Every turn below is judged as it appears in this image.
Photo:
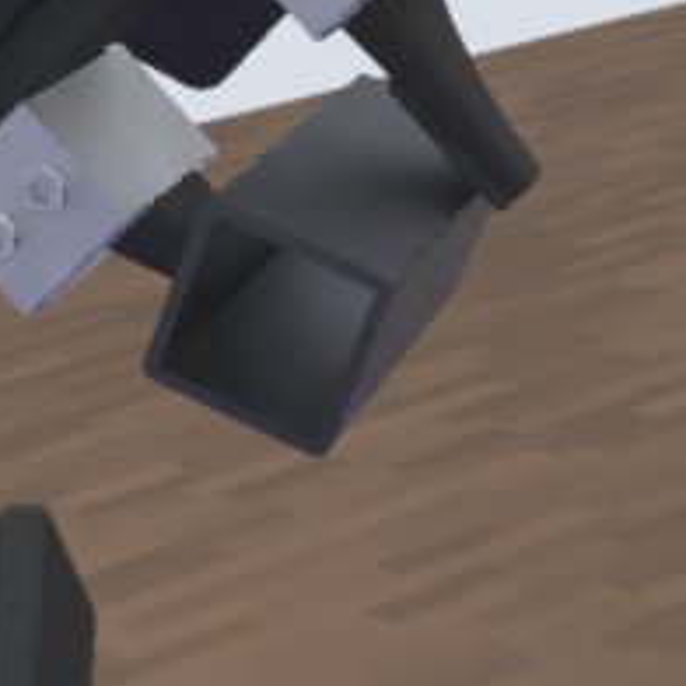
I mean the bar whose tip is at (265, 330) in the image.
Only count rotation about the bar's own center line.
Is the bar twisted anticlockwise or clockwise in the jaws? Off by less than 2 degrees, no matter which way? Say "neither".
anticlockwise
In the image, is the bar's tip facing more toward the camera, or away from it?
toward
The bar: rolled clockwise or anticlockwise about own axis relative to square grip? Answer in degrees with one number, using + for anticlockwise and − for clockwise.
24
